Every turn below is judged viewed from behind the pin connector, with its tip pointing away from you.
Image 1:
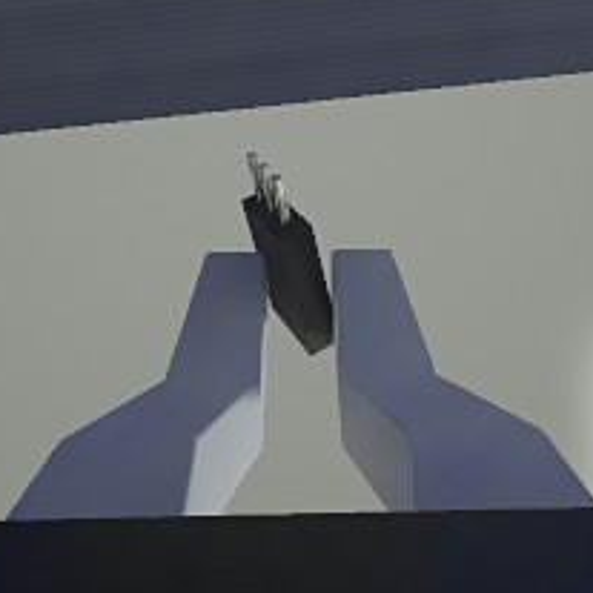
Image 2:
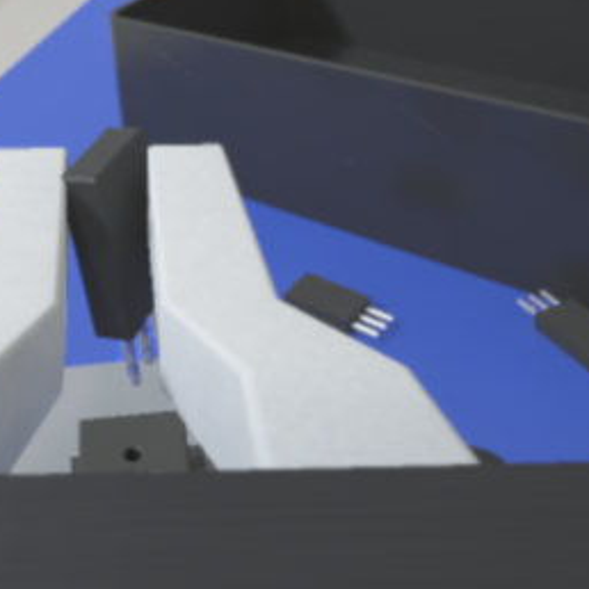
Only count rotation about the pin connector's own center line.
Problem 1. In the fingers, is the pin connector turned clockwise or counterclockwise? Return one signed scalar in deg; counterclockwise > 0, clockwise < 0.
-27.4
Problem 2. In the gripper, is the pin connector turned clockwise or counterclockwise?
Clockwise
